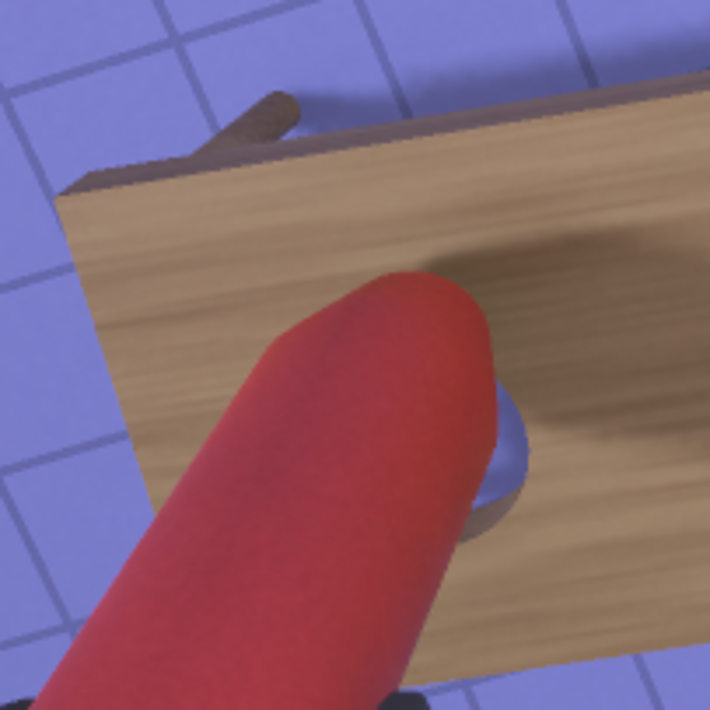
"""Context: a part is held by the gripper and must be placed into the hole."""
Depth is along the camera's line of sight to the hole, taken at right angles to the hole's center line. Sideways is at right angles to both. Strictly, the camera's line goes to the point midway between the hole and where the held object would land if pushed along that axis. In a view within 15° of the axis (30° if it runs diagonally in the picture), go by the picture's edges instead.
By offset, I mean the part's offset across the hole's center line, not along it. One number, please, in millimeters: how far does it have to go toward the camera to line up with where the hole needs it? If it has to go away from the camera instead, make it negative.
-13.4 mm
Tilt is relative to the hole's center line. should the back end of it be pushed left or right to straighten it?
left
